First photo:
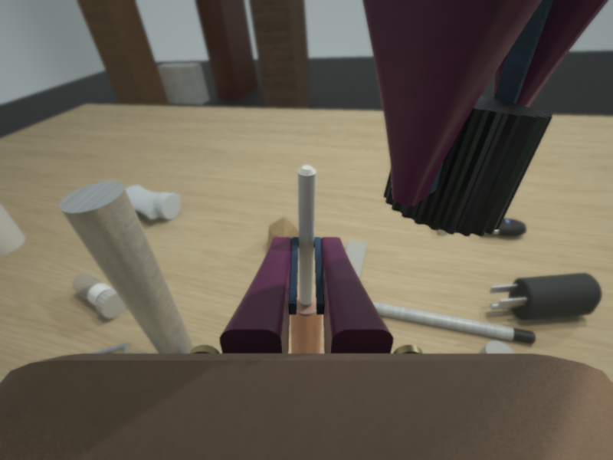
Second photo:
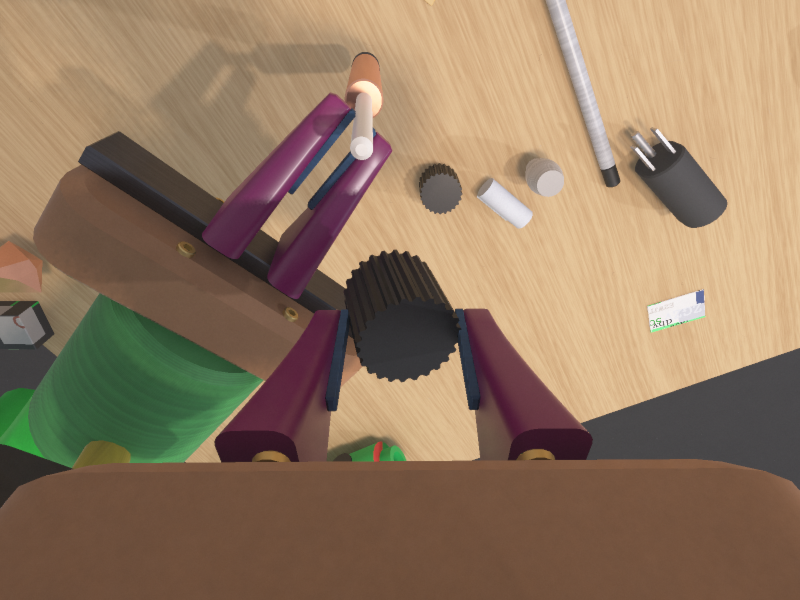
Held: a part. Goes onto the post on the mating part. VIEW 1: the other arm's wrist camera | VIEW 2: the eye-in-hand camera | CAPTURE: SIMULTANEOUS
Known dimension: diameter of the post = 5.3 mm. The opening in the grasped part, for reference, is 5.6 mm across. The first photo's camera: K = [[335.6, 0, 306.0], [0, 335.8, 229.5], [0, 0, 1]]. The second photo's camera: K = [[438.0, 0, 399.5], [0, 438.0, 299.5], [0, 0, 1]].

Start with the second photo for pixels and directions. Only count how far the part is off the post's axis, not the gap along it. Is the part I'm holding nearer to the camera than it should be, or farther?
It's farther than it should be.

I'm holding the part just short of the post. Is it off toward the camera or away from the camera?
It's off away from the camera.

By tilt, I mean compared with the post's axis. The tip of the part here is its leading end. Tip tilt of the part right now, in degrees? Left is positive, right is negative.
+10.0°

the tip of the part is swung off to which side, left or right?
left

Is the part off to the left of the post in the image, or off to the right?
It's off to the right.
